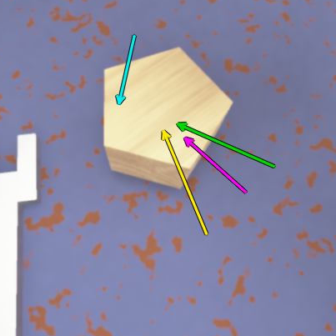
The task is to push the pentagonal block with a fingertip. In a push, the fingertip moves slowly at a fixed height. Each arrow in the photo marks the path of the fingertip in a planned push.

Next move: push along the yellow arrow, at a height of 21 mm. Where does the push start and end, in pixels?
From [206, 233] to [163, 131]

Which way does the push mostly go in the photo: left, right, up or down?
up

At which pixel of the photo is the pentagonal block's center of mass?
[160, 121]

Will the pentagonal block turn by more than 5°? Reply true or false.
false
